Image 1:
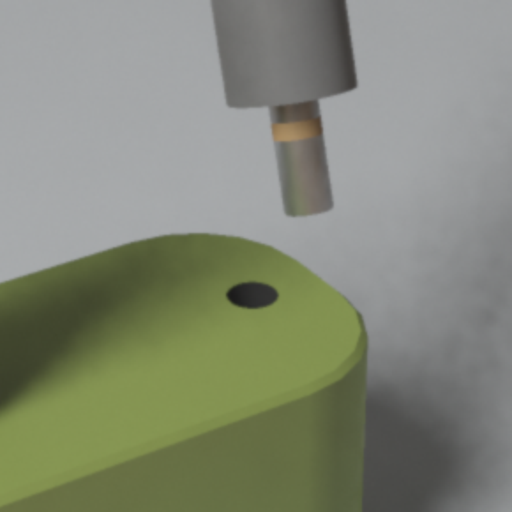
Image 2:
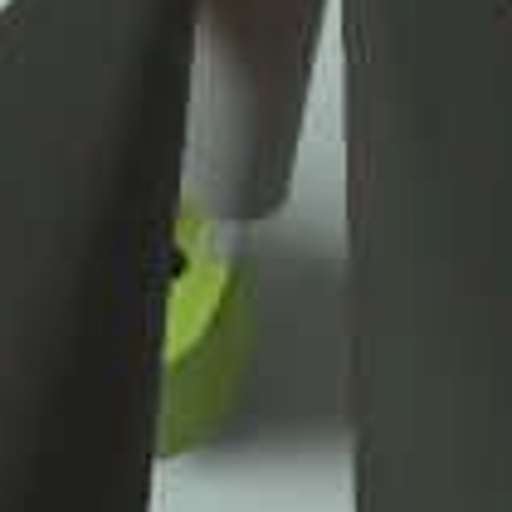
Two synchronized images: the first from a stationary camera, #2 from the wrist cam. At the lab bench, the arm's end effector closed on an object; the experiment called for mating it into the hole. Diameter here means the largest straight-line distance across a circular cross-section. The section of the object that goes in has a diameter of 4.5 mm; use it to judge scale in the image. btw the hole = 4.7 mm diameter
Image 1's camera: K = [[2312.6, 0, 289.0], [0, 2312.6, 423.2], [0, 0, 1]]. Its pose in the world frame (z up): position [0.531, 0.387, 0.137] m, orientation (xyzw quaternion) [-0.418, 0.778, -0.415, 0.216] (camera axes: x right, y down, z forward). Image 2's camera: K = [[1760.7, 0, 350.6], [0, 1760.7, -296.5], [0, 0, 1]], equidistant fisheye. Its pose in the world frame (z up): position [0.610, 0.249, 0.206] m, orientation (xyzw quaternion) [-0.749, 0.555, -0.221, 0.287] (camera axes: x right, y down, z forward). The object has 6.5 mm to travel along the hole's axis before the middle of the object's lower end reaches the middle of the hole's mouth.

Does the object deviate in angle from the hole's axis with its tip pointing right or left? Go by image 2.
left
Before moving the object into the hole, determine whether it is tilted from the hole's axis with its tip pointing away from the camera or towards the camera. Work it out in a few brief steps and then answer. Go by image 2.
Tip at [219, 251]
30 mm back along its center line: [256, 35]
If it were straight, that would be at [202, 114]
The difference has a component of 81.6 px away from the camera
At about 9.24 px/mm, that's 81.6 / 9.24 = 8.8 mm
Its top leans asin(8.8 / 30) = 17° that way, so its tip points towards the camera
Final answer: towards
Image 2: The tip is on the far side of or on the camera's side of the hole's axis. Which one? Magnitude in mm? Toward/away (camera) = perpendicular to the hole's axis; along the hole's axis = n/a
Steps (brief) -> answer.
Image 2: tip at [219, 251], hole at [165, 263]
Image 1: tip at [309, 211], hole at [252, 295]
Let g be the gap along the axis, d the offset away from image 2's camera, and s the offset to the right in image 2
s ≈ 5.9 mm
In image 2 it looks 0.2 mm out along the axis: 0.42 g + 0.91 d - 0.03 s = 0.2
In image 1 it looks 7.6 mm out along the axis: 0.86 g + 0.25 d + 0.45 s = 7.6
Solving: g = 6.5 mm, d = -2.6 mm
Final answer: 2.6 mm to the camera's side
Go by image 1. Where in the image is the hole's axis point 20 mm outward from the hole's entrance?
[253, 94]
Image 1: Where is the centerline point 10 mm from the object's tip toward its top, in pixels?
[293, 101]
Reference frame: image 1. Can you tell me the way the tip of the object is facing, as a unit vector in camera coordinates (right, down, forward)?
[0.15, 0.96, 0.25]
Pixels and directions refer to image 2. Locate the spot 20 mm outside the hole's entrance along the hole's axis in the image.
[150, 181]
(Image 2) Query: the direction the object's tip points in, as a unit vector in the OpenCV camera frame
[-0.16, 0.87, 0.46]
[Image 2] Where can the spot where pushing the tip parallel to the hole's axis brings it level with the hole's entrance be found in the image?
[222, 276]
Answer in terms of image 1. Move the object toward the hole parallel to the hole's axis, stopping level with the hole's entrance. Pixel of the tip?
[308, 273]
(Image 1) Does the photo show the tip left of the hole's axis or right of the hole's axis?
right
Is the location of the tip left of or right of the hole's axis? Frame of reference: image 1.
right
